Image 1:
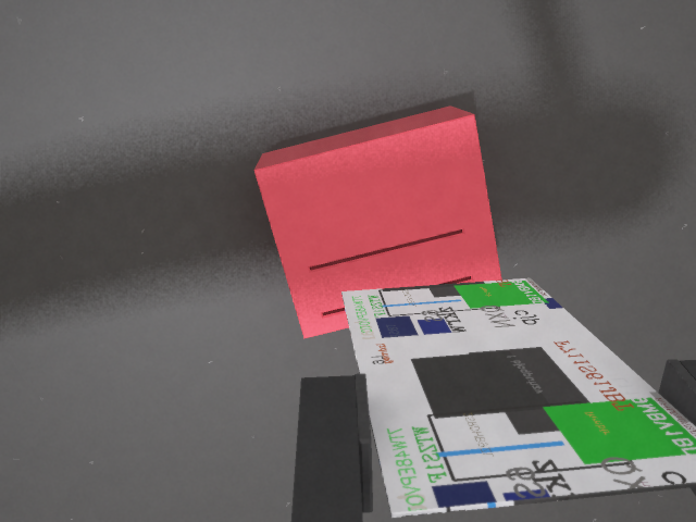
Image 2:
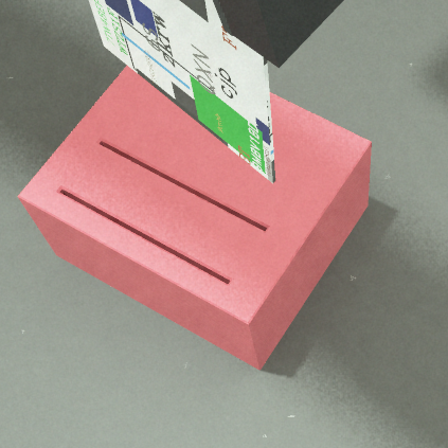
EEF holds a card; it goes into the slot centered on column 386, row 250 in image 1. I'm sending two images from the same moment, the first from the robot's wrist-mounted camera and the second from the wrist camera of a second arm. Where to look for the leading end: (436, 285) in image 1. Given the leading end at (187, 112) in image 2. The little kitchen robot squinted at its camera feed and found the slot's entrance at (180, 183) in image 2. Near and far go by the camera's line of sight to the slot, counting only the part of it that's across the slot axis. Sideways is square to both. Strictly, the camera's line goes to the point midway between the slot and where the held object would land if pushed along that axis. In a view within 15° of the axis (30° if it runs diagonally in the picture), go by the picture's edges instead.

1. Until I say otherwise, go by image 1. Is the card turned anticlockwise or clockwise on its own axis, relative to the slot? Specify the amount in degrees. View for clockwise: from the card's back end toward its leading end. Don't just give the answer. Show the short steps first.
Across its leading end, its midline runs from (346, 292) to (525, 279)
Matched to the slot, that would run from (349, 308) to (524, 262)
So it's rolled about 11° clockwise
Final answer: Clockwise, 11°

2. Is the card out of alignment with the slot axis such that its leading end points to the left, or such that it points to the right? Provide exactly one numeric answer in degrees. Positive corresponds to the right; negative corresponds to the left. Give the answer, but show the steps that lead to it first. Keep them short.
Leading end at (436, 285)
50 mm back along its center line: (494, 374)
If it were straight, that would be at (485, 375)
The difference has a component of 9.0 px to the right
At about 4.98 px/mm, that's 9.0 / 4.98 = 1.8 mm
Its back end leans asin(1.8 / 50) = 2° that way, so its leading end points to the left
Final answer: -2

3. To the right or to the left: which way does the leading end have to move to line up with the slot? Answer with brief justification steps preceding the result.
Leading end at (436, 285), slot at (386, 250)
Gap along the axis ≈ 39.4 mm
Pushed straight in, it lands at (414, 244)
Its miss has a component of 28.2 px to the right
Scale that way ≈ 2.91 px/mm
Offset = 28.2 / 2.91 = 9.7 mm
Final answer: Left

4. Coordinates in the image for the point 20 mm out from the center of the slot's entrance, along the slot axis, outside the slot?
(393, 270)

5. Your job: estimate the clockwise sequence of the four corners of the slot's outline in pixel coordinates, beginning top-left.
(312, 267), (459, 230), (460, 233), (313, 270)

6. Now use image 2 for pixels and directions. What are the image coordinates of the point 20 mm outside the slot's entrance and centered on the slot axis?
(167, 141)

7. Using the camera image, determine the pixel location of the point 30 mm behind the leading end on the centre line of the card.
(167, 22)

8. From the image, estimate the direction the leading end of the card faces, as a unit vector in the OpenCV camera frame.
[-0.03, 0.37, 0.93]

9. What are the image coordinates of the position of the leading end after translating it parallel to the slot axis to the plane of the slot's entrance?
(211, 200)

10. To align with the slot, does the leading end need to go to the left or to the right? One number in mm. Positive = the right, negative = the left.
-6.5

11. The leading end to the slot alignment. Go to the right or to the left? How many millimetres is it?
Left, 6.5 mm

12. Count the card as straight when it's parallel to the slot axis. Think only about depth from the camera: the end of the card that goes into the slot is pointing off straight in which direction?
Away from the camera

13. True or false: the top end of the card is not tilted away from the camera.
True
